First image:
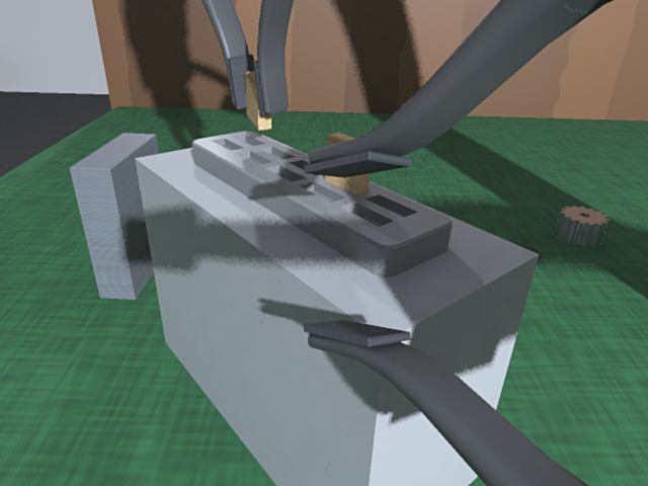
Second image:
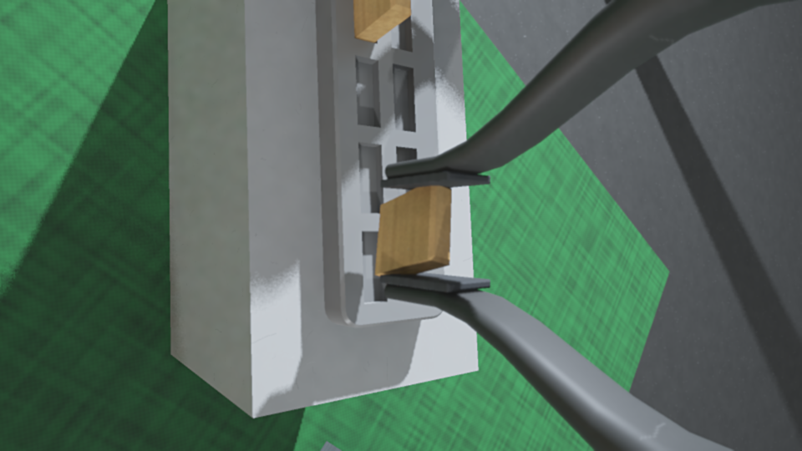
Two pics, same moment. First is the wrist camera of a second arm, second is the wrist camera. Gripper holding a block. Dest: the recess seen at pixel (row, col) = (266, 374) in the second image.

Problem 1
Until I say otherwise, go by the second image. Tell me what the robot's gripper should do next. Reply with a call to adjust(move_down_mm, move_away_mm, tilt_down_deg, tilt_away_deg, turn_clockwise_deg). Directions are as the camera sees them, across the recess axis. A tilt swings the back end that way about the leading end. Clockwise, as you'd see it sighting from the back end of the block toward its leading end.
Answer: adjust(6.0, 1.9, 9, -4, -14)

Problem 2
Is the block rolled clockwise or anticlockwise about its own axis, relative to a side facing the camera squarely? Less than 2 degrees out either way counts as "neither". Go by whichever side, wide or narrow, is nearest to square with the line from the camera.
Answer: Clockwise

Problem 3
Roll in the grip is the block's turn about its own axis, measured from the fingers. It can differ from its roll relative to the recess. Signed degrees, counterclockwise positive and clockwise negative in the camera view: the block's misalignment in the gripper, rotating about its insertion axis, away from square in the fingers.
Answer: -14°
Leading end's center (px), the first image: (258, 122)
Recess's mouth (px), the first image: (249, 140)
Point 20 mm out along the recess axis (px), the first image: (247, 97)
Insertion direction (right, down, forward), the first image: [-0.03, 0.88, 0.48]
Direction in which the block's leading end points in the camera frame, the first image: [-0.08, 0.78, 0.62]
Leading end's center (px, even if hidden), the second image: (385, 242)
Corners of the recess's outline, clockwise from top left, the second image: (361, 230), (384, 230), (387, 301), (364, 304)
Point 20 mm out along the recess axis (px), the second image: (418, 265)
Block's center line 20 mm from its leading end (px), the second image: (438, 223)
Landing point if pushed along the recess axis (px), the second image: (367, 244)
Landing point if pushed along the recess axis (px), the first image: (259, 142)

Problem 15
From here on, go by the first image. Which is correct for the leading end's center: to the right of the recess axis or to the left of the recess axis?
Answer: Right

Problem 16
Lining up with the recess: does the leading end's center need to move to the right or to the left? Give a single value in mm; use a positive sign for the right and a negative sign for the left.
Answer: -5
